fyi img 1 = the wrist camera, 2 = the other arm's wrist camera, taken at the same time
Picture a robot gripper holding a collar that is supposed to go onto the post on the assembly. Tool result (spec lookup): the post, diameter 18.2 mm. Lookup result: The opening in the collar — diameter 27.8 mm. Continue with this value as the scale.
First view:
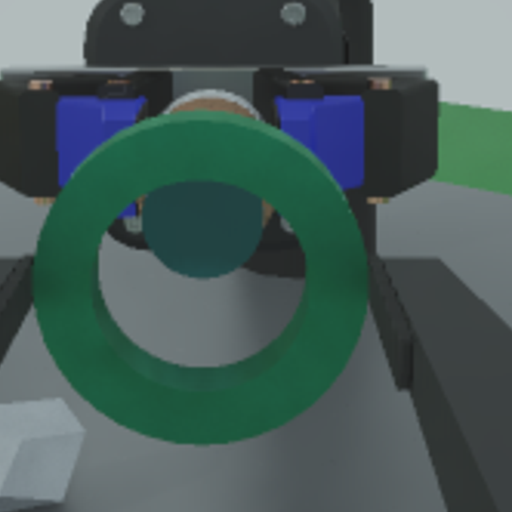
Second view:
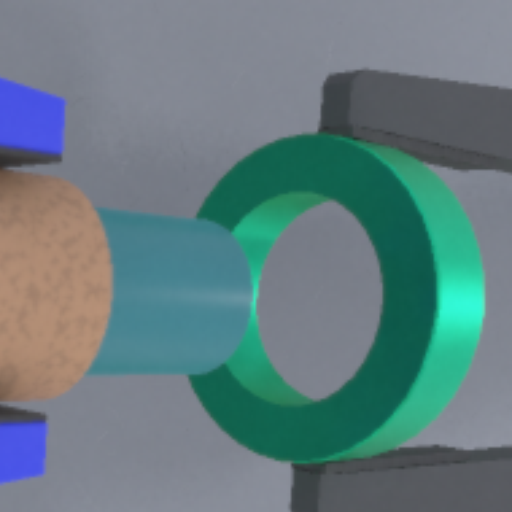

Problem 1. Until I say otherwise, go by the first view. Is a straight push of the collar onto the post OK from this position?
Yes. It's lined up and straight, so push it straight on.
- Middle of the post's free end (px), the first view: (202, 219)
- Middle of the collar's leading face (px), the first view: (201, 268)
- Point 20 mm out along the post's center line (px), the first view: (198, 252)
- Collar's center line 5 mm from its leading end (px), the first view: (201, 278)
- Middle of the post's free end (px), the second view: (192, 297)
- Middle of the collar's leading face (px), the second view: (289, 299)
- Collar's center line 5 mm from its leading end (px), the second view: (313, 300)
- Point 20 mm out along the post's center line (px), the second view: (301, 303)
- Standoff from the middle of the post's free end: 0.0202 m
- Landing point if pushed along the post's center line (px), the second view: (179, 293)
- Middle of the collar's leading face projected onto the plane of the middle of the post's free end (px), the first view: (205, 233)
